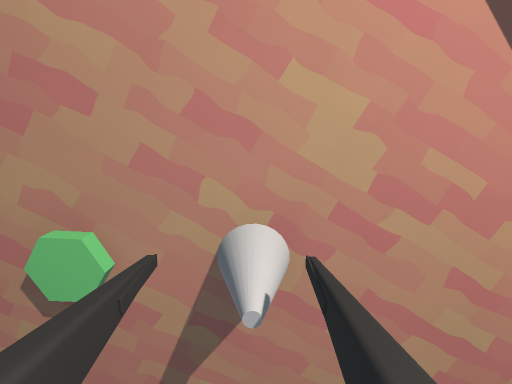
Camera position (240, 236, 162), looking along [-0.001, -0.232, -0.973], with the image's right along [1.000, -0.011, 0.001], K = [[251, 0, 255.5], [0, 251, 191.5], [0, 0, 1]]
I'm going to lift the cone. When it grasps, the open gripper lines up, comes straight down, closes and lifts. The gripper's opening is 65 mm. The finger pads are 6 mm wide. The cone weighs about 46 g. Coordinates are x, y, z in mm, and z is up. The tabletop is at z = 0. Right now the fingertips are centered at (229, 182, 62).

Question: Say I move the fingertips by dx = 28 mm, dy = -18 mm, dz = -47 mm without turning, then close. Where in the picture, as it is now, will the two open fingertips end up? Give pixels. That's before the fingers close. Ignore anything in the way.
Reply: (232, 247) and (334, 248)

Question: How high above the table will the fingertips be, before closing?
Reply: 15 mm

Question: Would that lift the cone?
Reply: No.

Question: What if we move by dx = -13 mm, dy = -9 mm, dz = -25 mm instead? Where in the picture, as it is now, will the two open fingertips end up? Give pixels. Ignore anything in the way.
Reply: (153, 252) and (273, 253)

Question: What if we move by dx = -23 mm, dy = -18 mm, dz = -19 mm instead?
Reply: (131, 272) and (254, 273)

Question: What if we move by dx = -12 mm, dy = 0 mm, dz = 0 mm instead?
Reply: (131, 259) and (279, 261)
